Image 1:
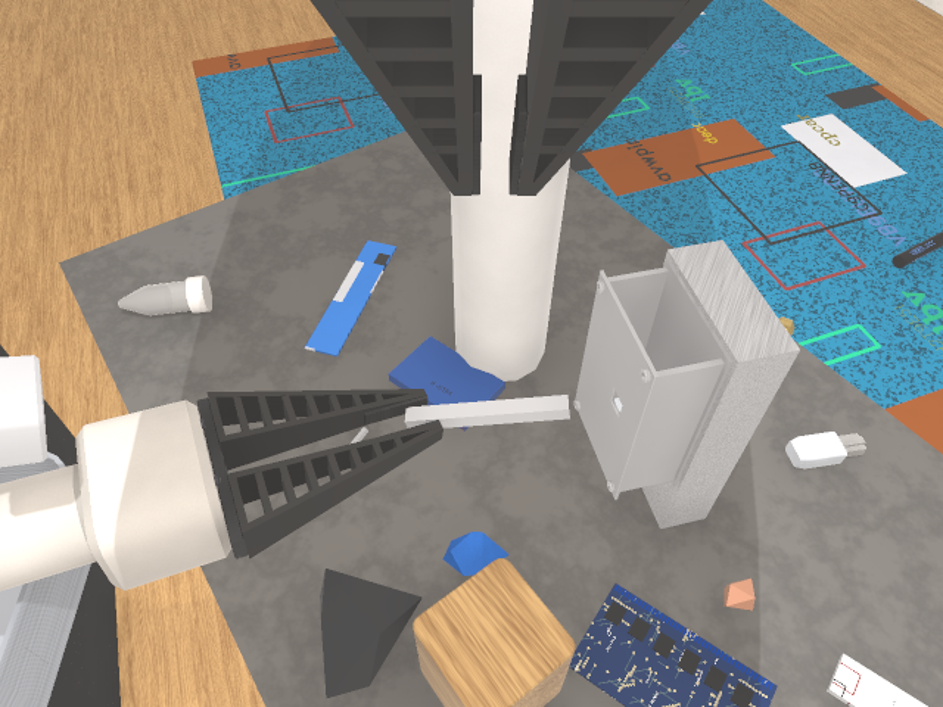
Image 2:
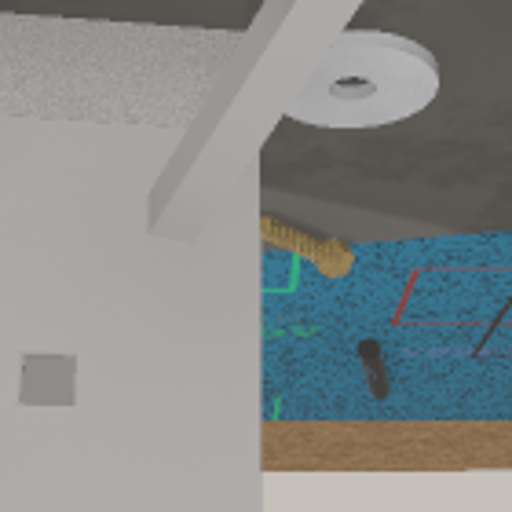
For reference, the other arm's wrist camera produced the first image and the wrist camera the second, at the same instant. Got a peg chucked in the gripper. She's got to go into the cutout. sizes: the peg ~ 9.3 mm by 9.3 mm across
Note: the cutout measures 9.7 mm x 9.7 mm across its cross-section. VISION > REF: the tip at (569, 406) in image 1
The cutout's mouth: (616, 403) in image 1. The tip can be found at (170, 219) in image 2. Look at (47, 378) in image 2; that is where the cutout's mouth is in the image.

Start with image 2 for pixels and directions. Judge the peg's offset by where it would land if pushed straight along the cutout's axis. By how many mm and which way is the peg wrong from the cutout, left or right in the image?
22.1 mm right

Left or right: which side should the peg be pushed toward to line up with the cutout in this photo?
left

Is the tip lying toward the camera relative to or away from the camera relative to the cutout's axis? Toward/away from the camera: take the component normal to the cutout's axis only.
away

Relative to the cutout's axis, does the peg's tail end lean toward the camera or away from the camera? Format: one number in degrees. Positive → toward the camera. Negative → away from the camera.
-10.7

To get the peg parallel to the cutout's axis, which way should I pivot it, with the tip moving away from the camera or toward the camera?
away

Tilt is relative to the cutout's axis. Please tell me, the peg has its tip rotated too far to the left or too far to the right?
Too far to the left.
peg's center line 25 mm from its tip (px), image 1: (522, 410)
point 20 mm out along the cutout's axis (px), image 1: (576, 411)
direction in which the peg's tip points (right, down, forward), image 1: [0.98, -0.09, -0.16]
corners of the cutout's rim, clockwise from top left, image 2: (23, 353), (74, 355), (71, 403), (20, 402)
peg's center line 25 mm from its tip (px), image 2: (216, 148)
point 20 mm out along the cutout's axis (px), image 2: (43, 350)
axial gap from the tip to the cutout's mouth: 12.9 mm
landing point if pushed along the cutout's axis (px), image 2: (166, 242)
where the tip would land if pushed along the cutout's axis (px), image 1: (592, 402)
